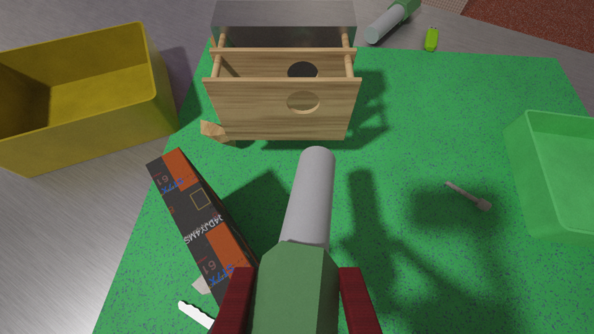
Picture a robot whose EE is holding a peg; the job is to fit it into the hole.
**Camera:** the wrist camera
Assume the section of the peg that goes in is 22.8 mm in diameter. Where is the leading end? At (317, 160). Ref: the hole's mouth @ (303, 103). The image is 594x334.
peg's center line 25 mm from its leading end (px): (312, 189)
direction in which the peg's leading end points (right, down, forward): [0.17, -0.66, 0.74]
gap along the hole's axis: 45.3 mm
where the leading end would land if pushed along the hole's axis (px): (315, 105)
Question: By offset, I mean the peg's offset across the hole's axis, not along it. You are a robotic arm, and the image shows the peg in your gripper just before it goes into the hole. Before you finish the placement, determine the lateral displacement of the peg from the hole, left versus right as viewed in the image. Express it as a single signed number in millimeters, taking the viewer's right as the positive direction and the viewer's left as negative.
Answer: +8.6 mm
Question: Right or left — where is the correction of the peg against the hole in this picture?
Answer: Left
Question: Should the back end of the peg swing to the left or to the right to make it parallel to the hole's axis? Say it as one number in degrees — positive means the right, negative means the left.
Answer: +8
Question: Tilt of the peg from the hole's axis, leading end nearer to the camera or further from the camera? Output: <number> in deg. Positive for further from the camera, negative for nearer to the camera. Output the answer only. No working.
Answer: +21
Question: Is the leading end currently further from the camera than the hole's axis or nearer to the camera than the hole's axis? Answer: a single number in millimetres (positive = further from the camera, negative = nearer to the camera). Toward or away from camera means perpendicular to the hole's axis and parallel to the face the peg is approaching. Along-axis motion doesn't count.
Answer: +2.8
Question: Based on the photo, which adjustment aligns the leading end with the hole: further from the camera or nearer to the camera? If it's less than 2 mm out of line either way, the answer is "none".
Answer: nearer
